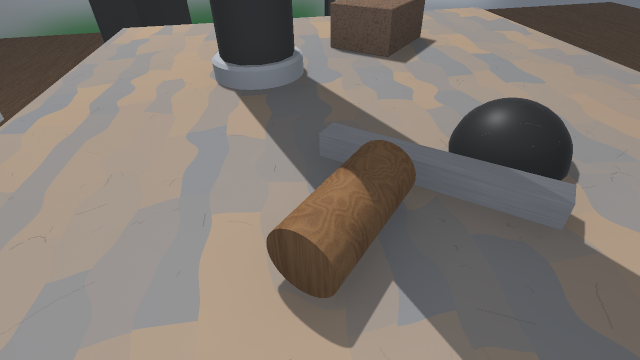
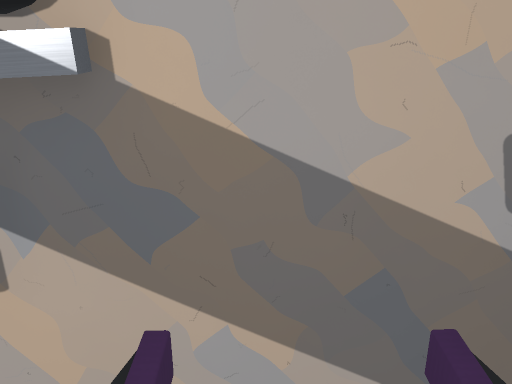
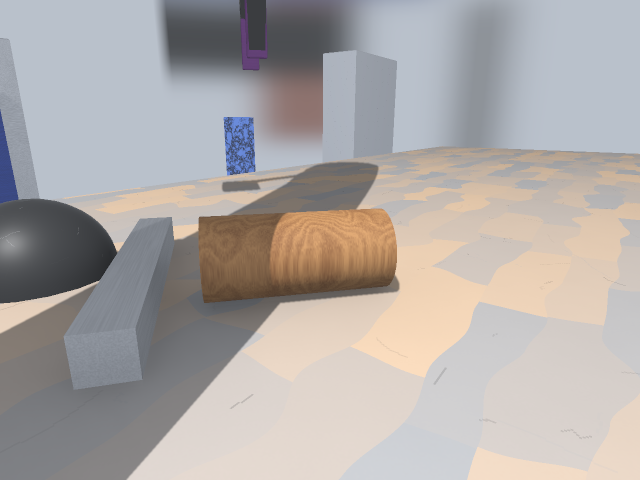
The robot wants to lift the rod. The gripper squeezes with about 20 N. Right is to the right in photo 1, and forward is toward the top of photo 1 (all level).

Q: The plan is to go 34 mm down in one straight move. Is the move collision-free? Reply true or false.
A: true
